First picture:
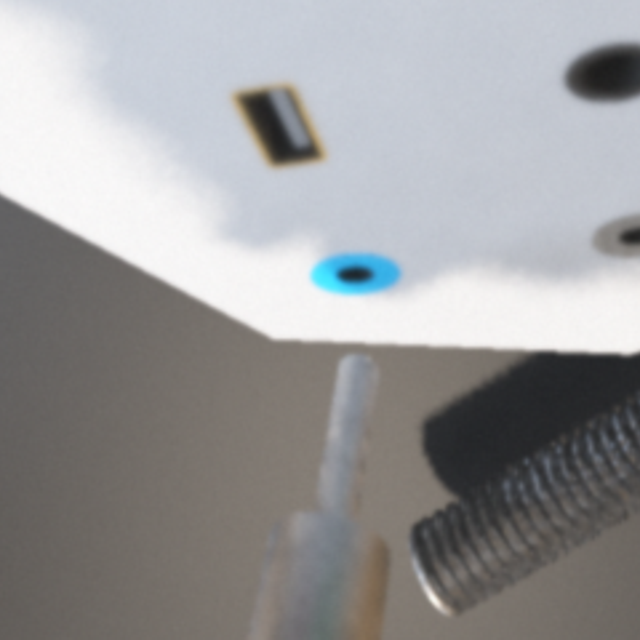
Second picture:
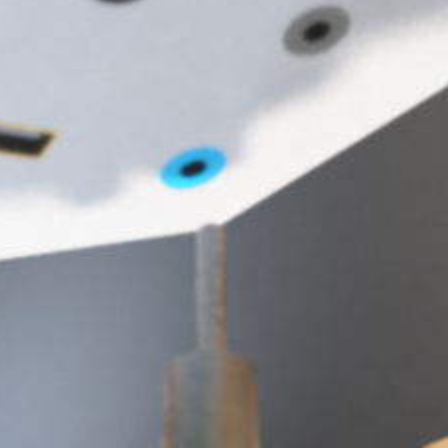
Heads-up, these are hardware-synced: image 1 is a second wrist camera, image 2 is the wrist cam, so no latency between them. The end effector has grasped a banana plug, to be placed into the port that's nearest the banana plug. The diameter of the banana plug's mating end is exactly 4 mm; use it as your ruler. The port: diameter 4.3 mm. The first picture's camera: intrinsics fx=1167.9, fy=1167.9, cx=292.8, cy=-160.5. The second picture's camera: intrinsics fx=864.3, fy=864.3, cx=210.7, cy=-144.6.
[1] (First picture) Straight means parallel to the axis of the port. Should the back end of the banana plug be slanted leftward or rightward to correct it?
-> It should be slanted rightward.
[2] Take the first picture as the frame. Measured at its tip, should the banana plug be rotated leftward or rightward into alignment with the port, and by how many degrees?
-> Leftward, 11.3°
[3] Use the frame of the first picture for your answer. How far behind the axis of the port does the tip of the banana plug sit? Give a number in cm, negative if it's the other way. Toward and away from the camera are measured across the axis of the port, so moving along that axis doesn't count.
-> 0.0
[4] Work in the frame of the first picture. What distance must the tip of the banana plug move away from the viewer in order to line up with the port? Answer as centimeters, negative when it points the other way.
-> 0.0
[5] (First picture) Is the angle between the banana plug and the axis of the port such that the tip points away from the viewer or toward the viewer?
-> Away
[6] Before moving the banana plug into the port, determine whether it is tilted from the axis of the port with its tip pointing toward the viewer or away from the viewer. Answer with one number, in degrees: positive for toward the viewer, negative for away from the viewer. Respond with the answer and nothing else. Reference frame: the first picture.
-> -10.7
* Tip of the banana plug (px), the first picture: (360, 362)
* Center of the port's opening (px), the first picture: (355, 274)
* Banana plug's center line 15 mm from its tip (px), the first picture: (336, 511)
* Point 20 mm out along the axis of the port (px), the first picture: (366, 475)
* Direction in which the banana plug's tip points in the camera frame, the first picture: [0.19, -0.55, 0.81]
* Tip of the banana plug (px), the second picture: (211, 227)
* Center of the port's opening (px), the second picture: (193, 168)
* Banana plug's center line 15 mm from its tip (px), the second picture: (211, 343)
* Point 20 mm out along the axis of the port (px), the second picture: (232, 304)
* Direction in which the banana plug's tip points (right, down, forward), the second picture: [0.00, -0.62, 0.79]
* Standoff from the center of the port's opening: 0.9 cm
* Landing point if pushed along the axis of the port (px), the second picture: (194, 169)
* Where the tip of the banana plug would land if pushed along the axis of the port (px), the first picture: (355, 275)
